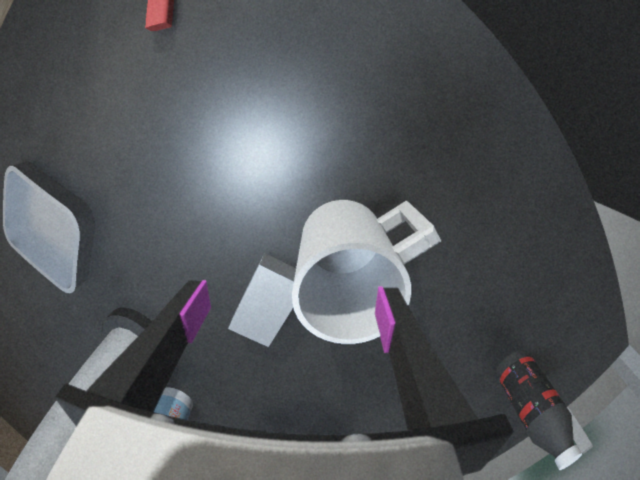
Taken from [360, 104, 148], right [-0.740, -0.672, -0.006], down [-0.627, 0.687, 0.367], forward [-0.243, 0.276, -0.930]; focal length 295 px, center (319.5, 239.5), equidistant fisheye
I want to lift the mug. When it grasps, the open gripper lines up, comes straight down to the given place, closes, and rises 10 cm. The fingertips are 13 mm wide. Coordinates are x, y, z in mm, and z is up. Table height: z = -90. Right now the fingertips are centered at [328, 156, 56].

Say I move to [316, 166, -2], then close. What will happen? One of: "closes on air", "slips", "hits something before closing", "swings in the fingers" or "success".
success
